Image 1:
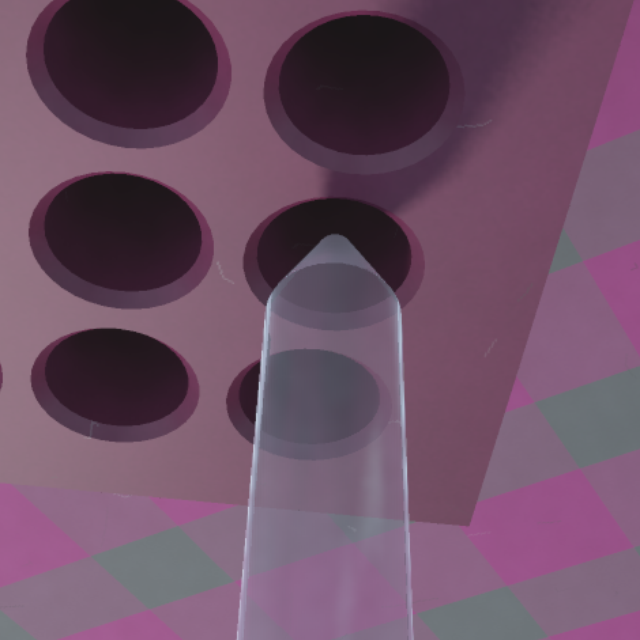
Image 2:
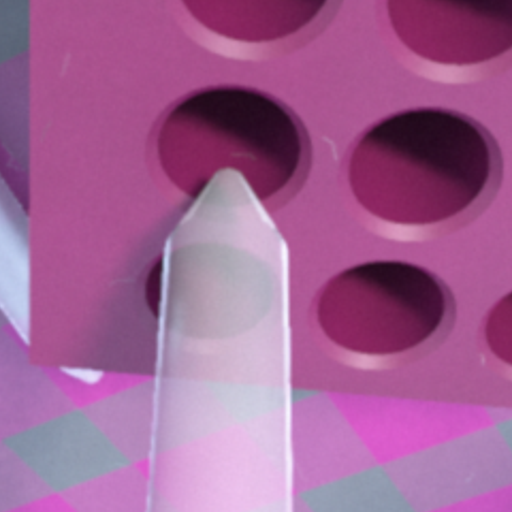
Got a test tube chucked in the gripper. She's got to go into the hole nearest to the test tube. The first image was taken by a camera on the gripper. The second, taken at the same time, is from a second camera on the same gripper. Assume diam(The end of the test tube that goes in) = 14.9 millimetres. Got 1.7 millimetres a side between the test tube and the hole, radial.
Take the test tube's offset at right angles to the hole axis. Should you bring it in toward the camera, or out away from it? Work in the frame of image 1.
Out away from it

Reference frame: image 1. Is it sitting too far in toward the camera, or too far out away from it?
Too far in toward the camera

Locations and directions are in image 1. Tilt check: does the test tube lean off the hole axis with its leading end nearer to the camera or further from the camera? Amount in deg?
7 degrees further

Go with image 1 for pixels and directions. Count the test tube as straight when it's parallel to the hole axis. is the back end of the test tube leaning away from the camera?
no
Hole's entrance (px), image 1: (334,266)
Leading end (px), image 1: (335,247)
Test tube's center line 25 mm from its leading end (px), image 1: (331,387)
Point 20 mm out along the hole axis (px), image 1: (330,391)
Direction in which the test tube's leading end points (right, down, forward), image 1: [0.00, -0.59, 0.81]
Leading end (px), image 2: (228,179)
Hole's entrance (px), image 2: (228,156)
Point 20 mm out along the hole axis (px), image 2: (226,257)
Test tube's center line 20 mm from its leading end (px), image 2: (225,295)
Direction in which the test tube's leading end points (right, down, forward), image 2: [0.01, -0.76, 0.65]
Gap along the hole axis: 0.4 mm
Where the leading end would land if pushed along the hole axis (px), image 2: (228,177)
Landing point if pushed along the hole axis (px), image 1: (335,245)
